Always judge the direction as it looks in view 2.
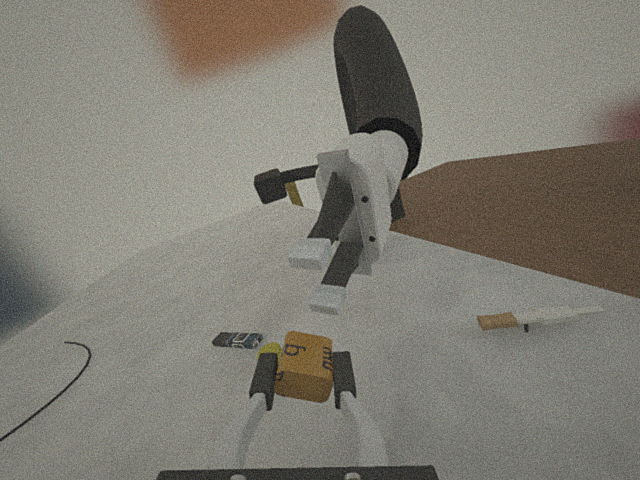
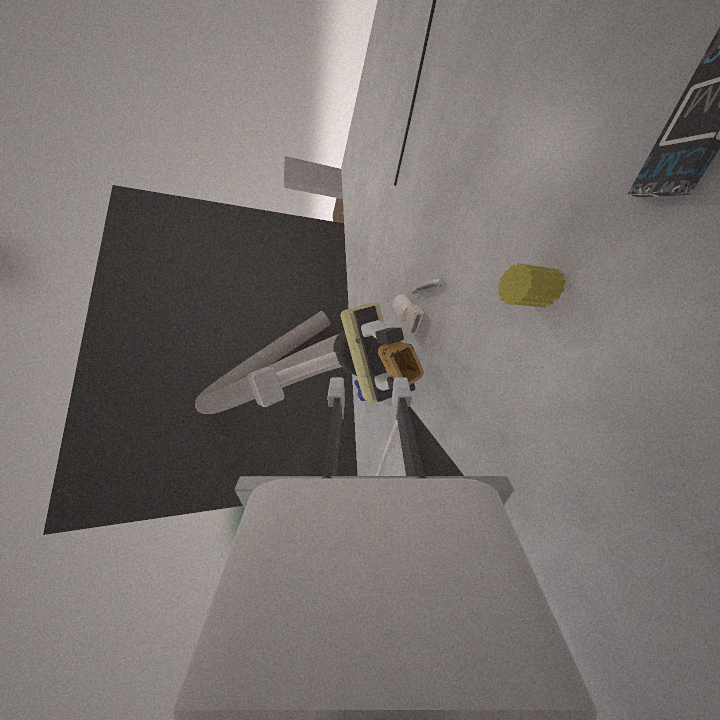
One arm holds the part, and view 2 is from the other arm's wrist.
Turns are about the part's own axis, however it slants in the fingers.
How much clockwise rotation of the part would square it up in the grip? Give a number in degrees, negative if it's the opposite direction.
13
